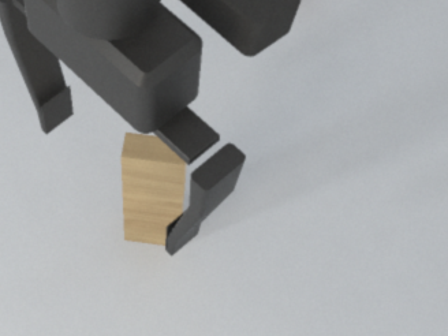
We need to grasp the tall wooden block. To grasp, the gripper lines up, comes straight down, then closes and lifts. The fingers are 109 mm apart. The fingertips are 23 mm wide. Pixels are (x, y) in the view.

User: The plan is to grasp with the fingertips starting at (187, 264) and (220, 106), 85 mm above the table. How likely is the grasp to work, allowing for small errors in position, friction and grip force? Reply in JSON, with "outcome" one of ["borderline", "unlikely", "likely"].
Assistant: {"outcome": "borderline"}
